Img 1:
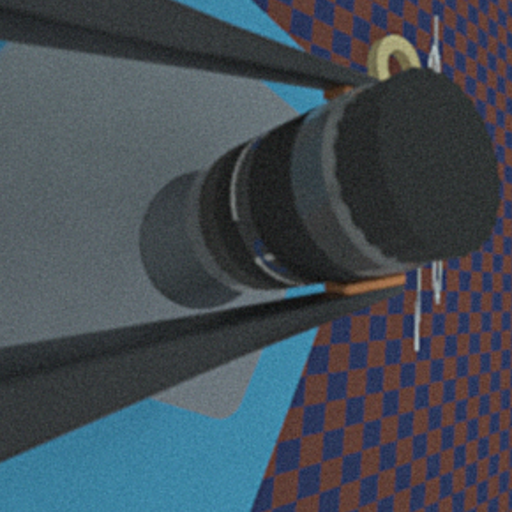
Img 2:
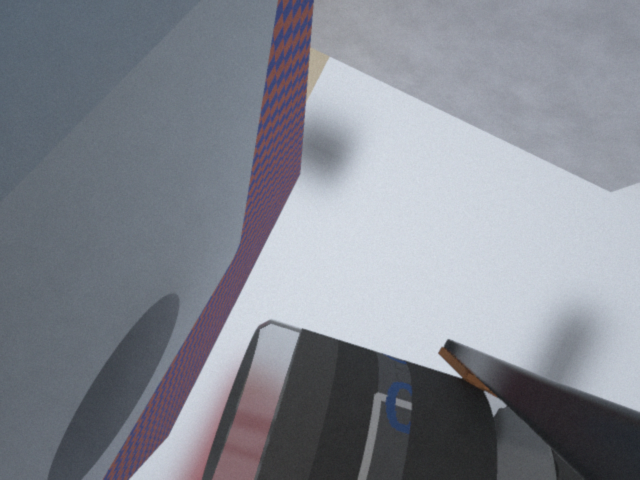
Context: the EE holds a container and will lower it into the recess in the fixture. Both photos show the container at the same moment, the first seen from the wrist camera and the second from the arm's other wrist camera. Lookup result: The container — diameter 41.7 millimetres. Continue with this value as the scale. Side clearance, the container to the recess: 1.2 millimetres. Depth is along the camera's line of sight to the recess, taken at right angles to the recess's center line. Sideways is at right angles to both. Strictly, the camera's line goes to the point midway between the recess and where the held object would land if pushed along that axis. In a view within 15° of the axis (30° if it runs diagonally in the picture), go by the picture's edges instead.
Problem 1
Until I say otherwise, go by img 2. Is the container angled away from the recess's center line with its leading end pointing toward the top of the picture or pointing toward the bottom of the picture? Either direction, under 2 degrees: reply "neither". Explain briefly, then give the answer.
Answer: Leading end at (231, 411)
30 mm back along its center line: (367, 454)
If it were straight, that would be at (359, 474)
The difference has a component of 20.6 px toward the top of the picture
At about 5.15 px/mm, that's 20.6 / 5.15 = 4.0 mm
Its tail end leans asin(4.0 / 30) = 8° that way, so its leading end points toward the bottom of the picture
Answer: down
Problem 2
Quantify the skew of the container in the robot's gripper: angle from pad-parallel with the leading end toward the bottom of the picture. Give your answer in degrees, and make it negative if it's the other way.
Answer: +12
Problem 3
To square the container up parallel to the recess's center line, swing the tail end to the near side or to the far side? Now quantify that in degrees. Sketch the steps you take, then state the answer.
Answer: If it were straight, the container would be seen about 89° from end-on
It's seen about 86° from end-on
Its tail end leans 89 - 86 = 3° to the near side, so its leading end points to the far side
Answer: far side, 3 degrees
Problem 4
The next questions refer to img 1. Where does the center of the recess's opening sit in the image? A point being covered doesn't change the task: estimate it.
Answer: (209, 238)
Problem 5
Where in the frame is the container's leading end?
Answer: (251, 220)
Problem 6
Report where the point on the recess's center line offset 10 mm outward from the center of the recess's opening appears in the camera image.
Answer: (226, 238)
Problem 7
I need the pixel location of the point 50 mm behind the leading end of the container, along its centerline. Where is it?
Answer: (370, 183)
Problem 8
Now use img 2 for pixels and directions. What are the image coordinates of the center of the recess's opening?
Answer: (123, 388)
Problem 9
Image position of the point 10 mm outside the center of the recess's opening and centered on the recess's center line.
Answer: (166, 409)
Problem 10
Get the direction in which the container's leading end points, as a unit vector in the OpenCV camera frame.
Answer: [-0.95, -0.30, 0.00]
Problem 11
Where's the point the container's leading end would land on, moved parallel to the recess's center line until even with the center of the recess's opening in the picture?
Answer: (135, 365)
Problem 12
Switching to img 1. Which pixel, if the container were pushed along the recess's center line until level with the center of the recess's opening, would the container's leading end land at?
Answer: (211, 222)
